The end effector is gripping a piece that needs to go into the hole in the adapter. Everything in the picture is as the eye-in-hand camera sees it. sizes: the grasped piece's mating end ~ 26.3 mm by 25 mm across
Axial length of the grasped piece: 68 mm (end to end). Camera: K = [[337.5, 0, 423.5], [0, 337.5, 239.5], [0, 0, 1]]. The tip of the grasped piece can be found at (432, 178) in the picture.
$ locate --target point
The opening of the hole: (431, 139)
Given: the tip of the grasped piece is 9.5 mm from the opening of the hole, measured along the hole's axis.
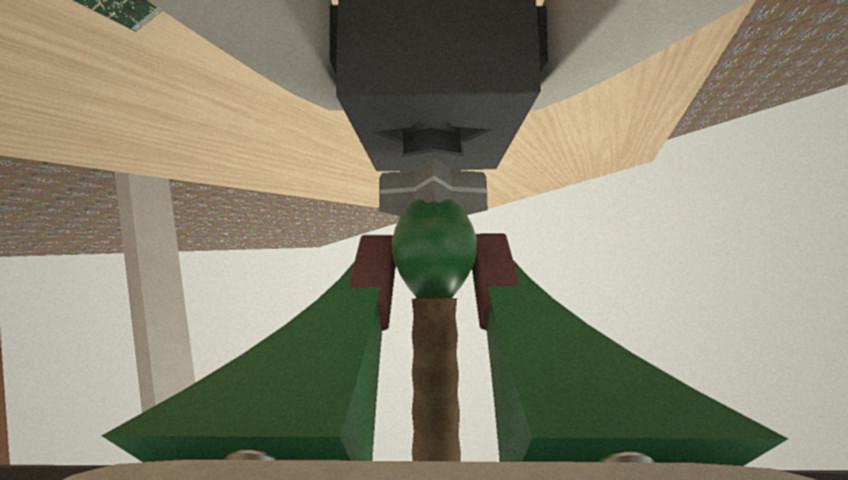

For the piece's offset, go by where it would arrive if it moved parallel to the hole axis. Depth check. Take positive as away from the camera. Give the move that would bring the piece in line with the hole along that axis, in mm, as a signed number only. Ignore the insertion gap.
-2.3

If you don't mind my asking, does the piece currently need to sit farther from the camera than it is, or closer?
closer

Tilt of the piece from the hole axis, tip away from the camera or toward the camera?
Away

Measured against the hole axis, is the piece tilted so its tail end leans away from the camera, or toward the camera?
Toward

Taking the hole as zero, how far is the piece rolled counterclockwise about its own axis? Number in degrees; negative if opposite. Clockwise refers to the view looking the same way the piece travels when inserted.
-1
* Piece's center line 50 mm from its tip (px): (435, 382)
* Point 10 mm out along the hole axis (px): (432, 177)
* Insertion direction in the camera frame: [-0.01, -0.99, 0.12]
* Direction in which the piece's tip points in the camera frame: [-0.01, -0.99, 0.16]
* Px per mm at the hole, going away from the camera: 1.6
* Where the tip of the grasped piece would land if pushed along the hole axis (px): (431, 142)
